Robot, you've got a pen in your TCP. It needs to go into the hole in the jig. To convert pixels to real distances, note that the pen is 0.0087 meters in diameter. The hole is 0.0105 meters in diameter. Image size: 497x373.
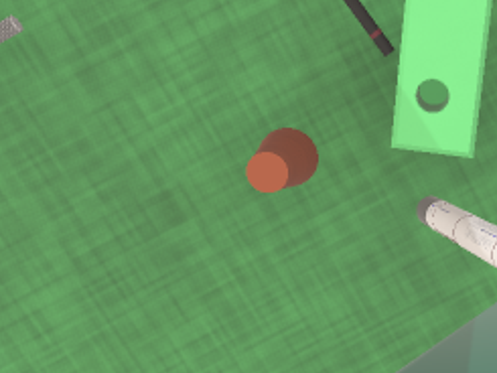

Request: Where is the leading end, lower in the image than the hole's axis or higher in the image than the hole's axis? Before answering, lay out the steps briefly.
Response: Leading end at x=429, y=210, hole at x=432, y=96
Gap along the axis ≈ 31.0 mm
Pushed straight in, it lands at x=430, y=194
Its miss has a component of 98.1 px toward the bottom of the picture
Scale that way ≈ 3.13 px/mm
Offset = 98.1 / 3.13 = 31.3 mm
=> lower
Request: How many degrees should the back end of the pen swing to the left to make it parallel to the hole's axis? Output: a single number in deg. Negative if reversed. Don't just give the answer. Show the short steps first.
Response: Leading end at x=429, y=210
50 mm back along its center line: x=481, y=238
If it were straight, that would be at x=427, y=244
The difference has a component of 54.3 px to the right
At about 4.1 px/mm, that's 54.3 / 4.1 = 13.2 mm
Its back end leans asin(13.2 / 50) = 15° that way, so its leading end points to the left
=> 15
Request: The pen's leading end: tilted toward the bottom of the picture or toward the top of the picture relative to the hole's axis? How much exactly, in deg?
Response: down, 1°
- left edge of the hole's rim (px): x=416, y=96
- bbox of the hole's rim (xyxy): [416, 79, 449, 112]
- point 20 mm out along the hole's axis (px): x=432, y=99
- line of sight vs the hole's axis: 3°
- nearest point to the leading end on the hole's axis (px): x=431, y=101
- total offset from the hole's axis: 31.4 mm
